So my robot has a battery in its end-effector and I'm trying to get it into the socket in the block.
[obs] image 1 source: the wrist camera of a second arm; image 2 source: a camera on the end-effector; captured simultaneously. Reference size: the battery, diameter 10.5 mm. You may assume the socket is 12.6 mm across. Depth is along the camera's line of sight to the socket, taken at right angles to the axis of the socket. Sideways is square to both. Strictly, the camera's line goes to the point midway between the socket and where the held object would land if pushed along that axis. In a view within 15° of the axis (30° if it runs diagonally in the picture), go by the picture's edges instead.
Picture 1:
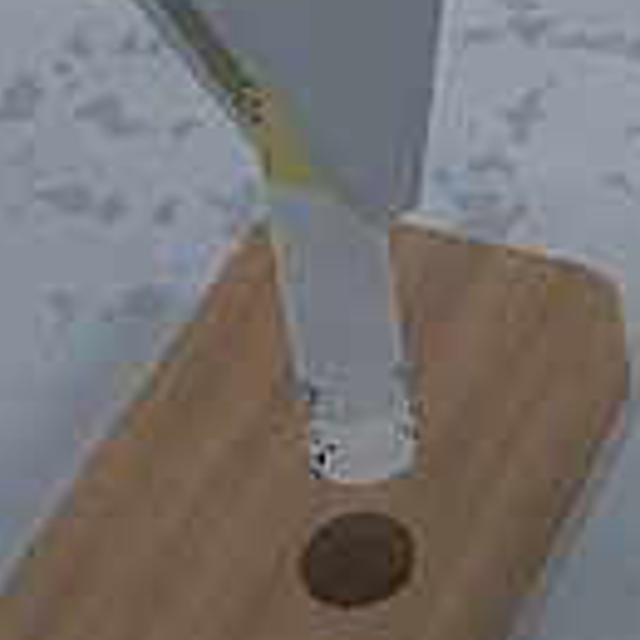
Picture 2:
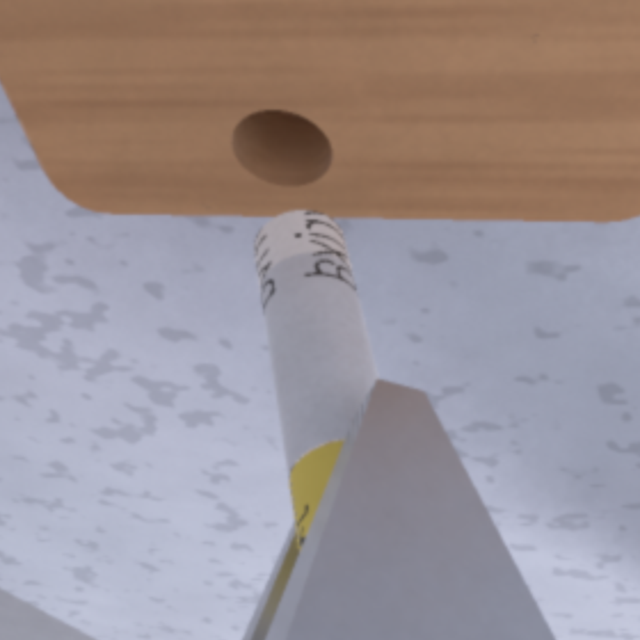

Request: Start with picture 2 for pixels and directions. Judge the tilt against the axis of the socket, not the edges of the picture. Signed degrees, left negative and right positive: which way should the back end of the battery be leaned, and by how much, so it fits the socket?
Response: -15°

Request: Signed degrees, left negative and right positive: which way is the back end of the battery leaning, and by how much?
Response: +15°

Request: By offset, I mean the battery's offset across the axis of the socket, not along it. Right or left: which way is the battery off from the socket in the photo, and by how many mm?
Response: Right, 4.6 mm

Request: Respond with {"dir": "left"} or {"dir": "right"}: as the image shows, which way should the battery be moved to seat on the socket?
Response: {"dir": "left"}

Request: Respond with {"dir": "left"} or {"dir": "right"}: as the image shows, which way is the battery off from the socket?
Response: {"dir": "right"}

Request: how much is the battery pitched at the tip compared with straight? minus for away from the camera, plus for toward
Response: -11°

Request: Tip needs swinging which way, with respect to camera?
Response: Toward the camera.

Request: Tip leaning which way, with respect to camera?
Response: Away from the camera.
